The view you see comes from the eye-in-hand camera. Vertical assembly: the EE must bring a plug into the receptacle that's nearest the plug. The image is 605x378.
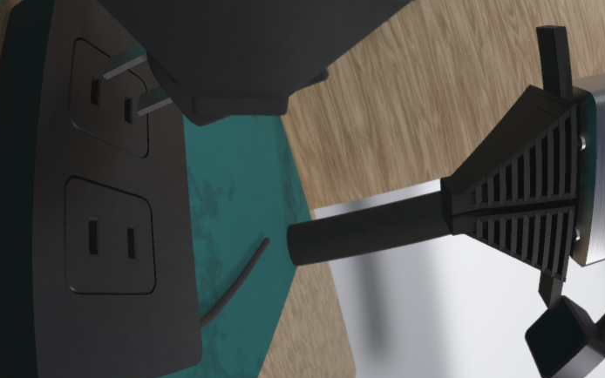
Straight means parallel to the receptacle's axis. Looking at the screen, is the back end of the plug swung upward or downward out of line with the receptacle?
upward

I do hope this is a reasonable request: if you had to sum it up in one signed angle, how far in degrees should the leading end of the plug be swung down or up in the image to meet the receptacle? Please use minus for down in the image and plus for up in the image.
+3°

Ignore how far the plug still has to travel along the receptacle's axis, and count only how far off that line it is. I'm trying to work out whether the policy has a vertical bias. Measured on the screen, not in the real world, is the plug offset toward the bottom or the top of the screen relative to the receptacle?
Top

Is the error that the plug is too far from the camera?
No

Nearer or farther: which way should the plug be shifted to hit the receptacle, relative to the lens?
Farther

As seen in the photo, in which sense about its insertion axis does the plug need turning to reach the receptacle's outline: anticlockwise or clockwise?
anticlockwise

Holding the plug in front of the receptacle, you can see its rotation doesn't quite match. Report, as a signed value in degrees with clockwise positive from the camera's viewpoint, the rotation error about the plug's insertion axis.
+21 degrees

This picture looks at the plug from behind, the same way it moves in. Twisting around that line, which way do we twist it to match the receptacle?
Counterclockwise.

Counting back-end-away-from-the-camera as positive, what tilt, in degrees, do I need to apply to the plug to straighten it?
-3 degrees

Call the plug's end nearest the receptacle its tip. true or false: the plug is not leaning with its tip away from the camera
true
